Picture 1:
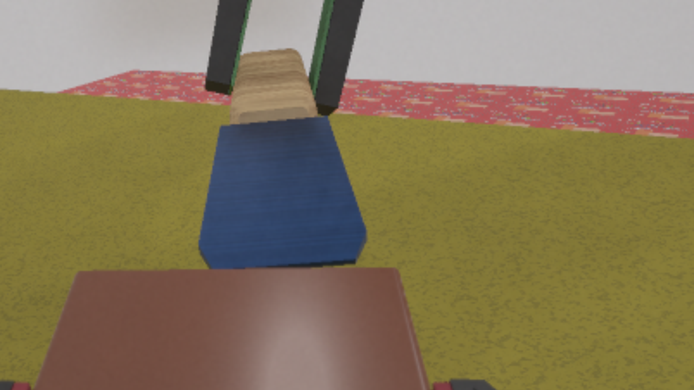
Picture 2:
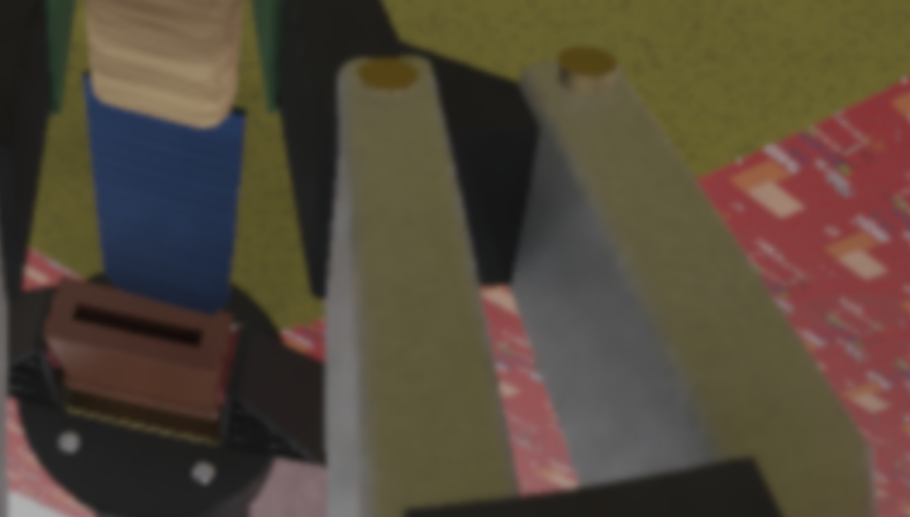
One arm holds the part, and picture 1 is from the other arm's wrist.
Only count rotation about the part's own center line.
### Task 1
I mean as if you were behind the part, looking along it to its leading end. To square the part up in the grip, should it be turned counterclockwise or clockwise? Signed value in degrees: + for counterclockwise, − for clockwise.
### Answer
+18
